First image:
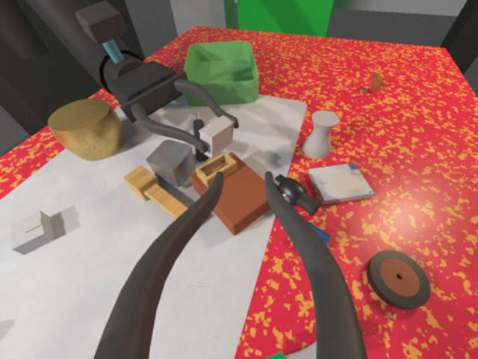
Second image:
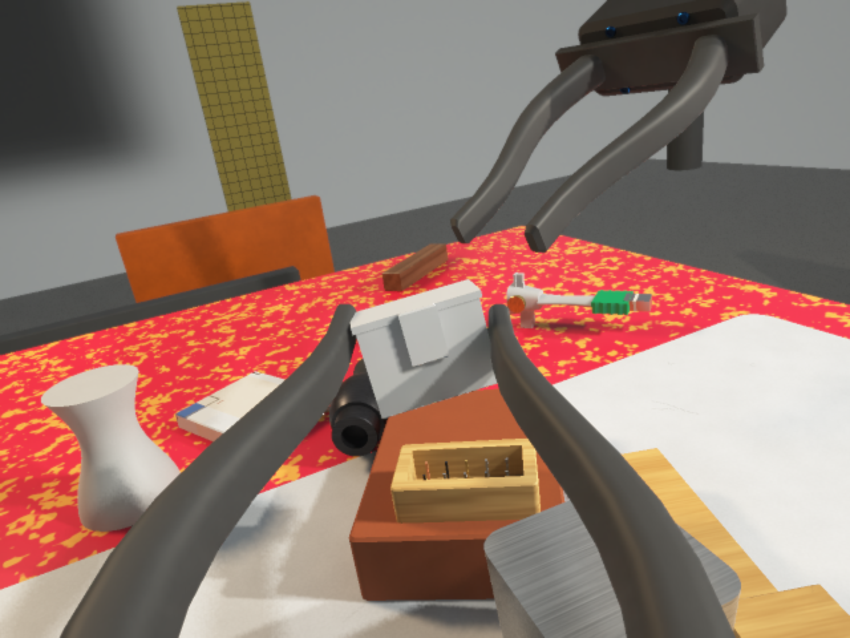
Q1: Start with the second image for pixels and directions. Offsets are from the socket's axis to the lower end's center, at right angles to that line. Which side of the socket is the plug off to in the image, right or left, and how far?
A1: Left, 5.0 mm
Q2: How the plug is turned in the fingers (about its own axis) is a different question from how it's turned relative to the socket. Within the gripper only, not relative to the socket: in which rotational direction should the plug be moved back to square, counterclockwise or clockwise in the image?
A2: Clockwise
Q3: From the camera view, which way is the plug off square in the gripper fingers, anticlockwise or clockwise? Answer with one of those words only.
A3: anticlockwise
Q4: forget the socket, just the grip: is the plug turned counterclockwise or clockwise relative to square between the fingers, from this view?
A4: counterclockwise
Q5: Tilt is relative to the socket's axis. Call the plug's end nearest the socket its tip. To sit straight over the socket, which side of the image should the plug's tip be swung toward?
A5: Left
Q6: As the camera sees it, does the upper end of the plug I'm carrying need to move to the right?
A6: Yes
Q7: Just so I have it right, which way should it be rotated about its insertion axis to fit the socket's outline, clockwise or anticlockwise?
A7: Clockwise
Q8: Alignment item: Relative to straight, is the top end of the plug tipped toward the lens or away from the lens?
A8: The top end is tipped 5° away from the lens.
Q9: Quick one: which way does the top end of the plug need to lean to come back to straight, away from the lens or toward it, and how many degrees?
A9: Toward the lens, 5°
